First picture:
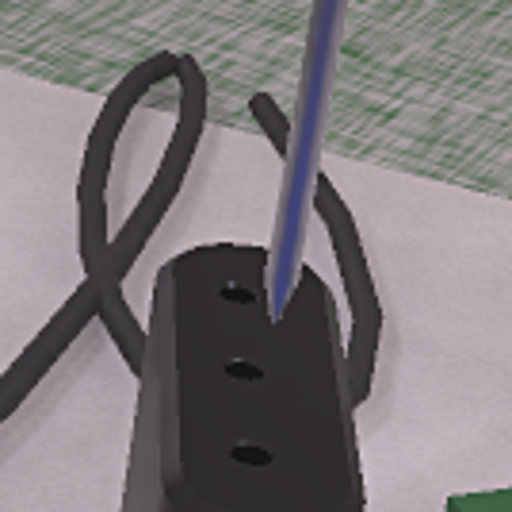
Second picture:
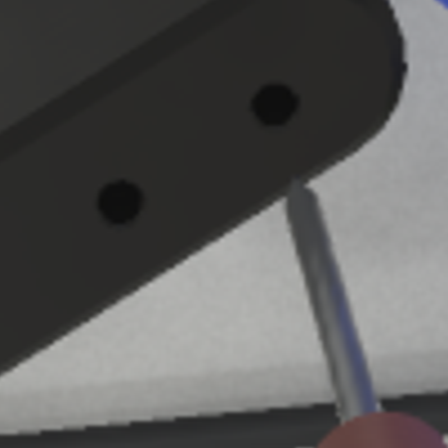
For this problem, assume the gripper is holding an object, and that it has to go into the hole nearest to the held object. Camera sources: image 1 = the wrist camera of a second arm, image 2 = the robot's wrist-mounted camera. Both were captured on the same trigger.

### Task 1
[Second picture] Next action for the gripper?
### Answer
It's lined up and straight, so push it straight in.
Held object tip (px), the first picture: [273, 323]
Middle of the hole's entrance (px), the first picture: [251, 452]
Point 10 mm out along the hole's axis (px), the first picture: [269, 348]
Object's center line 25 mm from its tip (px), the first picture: [323, 42]
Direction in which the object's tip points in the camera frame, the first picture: [-0.17, 0.88, 0.43]
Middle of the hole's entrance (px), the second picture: [275, 107]
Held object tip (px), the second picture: [295, 180]
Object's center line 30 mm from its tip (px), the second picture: [354, 390]
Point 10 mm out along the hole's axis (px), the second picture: [291, 166]
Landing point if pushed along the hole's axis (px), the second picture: [274, 107]
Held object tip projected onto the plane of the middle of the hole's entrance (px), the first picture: [251, 452]
